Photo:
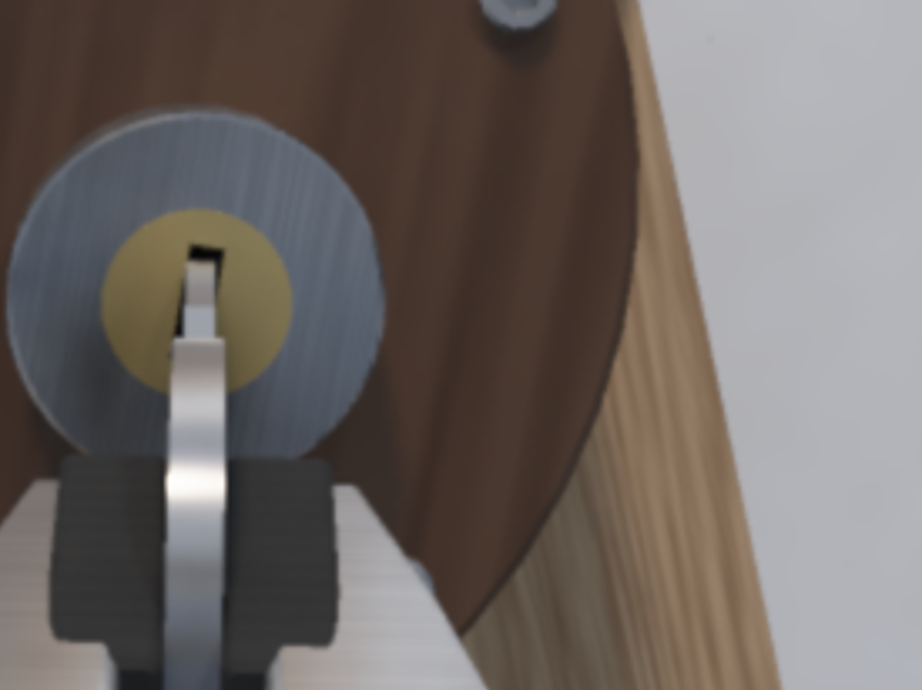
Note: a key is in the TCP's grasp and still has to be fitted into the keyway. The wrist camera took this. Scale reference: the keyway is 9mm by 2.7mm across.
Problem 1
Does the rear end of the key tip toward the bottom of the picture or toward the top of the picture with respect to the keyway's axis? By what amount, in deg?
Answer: Down, 23 degrees
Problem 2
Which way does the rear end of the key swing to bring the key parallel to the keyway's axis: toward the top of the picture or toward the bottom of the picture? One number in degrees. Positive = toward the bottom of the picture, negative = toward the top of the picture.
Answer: -23
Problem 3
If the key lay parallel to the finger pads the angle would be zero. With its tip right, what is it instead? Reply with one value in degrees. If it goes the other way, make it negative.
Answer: 0
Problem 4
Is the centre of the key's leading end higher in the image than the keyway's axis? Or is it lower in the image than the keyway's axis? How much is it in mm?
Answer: Higher, 2.2 mm
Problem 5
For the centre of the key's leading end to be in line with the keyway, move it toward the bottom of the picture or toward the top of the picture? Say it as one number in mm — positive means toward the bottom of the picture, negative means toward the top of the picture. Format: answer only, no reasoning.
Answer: 2.2
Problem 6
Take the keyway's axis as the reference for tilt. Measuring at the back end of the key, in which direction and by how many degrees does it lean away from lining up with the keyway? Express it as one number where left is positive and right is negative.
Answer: +4°
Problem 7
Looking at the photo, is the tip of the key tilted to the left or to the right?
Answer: To the right.
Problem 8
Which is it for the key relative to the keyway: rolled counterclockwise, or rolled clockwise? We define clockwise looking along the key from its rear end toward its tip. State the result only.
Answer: Counterclockwise
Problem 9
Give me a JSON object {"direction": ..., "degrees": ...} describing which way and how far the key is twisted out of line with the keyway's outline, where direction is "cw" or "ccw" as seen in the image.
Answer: {"direction": "ccw", "degrees": 10}
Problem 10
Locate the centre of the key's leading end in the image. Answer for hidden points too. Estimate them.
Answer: (200, 276)
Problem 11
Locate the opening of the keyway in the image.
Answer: (197, 304)
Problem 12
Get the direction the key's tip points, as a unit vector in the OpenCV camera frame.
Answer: [0.01, -0.58, 0.82]
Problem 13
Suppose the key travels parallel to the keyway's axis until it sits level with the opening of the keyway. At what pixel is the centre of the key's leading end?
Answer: (200, 275)
